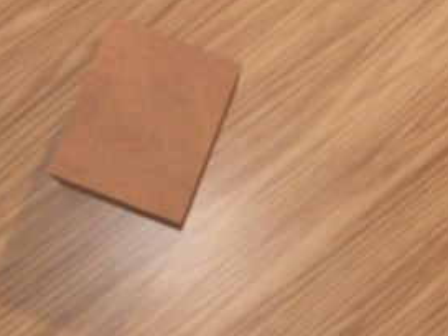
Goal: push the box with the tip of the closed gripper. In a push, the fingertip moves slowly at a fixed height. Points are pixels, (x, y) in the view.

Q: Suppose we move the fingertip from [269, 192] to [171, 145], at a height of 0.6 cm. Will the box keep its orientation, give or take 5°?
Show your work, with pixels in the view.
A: In the view, it goes mostly left.
The center of mass is at [148, 127]. Projected to the push's height, it's at [150, 135].
The push's line passes through the center of mass.
Pushing left, through the center of mass, slides it with almost no turn.
Answer: Yes
